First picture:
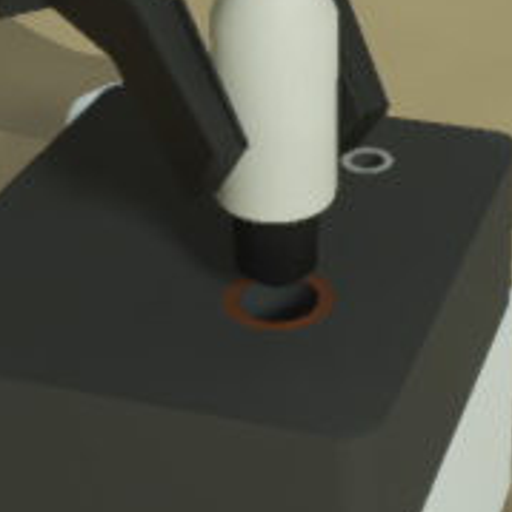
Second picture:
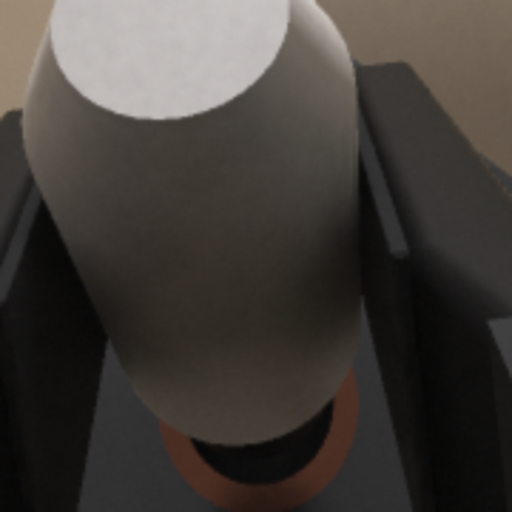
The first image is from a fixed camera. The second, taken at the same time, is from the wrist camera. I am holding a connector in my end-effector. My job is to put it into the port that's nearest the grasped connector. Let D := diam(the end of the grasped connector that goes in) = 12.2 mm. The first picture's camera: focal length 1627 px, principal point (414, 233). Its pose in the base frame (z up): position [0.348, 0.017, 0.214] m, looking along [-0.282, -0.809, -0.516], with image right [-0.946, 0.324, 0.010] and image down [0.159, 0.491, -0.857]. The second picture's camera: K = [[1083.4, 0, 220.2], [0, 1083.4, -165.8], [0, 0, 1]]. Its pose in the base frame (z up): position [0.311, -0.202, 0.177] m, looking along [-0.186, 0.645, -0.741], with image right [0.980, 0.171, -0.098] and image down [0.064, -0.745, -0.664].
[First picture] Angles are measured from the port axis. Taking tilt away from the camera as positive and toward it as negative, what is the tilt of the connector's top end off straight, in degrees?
-3°
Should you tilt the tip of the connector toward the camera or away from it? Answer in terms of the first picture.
toward
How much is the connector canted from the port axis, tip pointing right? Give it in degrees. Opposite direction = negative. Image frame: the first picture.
-1
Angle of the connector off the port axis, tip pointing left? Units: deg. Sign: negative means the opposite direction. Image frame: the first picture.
+1
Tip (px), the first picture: (276, 270)
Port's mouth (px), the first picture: (277, 299)
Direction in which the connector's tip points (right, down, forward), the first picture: [-0.04, 0.83, 0.55]
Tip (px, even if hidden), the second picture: (252, 379)
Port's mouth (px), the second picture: (257, 398)
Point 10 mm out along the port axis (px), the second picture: (247, 360)
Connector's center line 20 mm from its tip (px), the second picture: (228, 271)
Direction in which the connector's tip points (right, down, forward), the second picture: [0.10, 0.70, 0.70]
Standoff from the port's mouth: 5 mm
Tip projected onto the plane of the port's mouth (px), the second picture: (257, 398)
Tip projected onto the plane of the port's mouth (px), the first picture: (277, 299)
